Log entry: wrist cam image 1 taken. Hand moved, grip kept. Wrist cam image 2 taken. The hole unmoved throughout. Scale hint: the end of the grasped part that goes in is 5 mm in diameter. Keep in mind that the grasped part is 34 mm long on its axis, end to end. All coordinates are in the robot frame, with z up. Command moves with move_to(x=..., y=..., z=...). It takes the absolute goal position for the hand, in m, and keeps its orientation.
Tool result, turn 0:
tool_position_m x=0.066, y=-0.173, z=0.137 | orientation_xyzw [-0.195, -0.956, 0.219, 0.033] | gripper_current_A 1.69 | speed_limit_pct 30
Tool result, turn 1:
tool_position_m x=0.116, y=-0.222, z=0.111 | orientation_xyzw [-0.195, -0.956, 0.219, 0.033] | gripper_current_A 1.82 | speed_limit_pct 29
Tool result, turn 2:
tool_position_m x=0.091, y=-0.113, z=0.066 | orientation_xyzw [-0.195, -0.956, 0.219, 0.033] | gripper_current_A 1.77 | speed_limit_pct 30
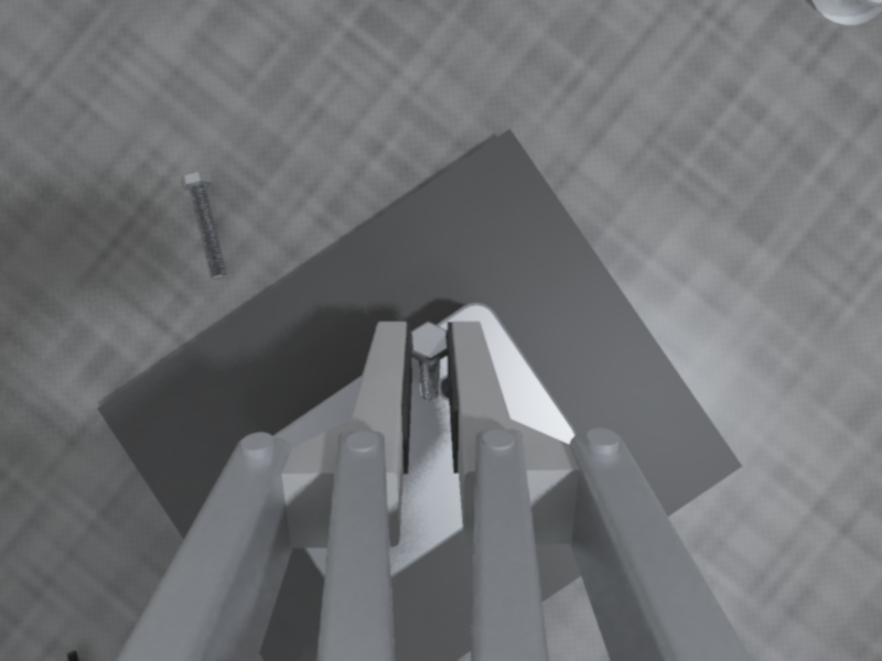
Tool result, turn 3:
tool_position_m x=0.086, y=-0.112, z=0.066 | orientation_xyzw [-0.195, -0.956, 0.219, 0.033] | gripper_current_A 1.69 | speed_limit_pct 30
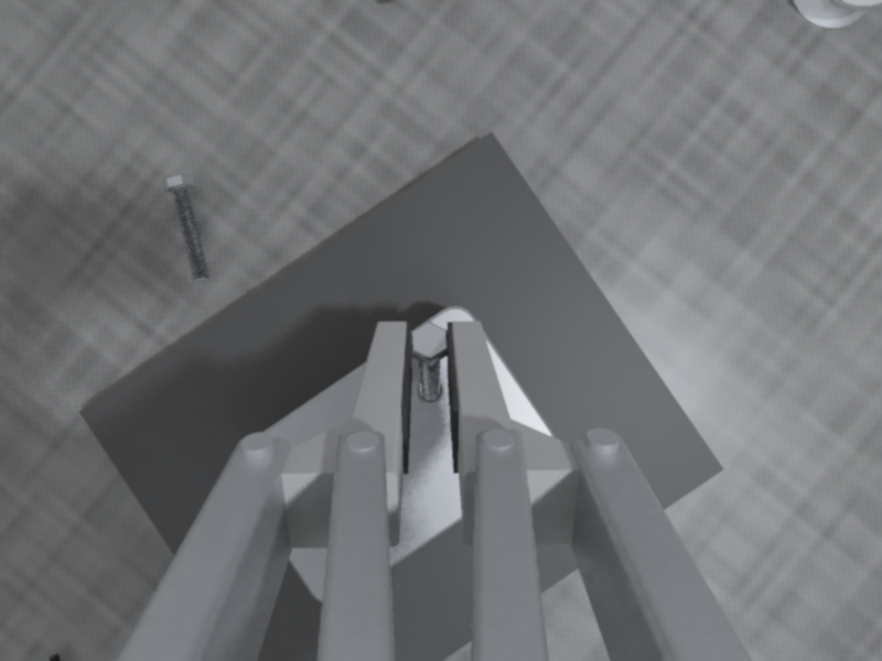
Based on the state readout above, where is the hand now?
x=0.086, y=-0.112, z=0.066
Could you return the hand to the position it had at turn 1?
move_to(x=0.116, y=-0.222, z=0.111)
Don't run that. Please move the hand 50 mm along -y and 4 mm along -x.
move_to(x=0.082, y=-0.162, z=0.066)
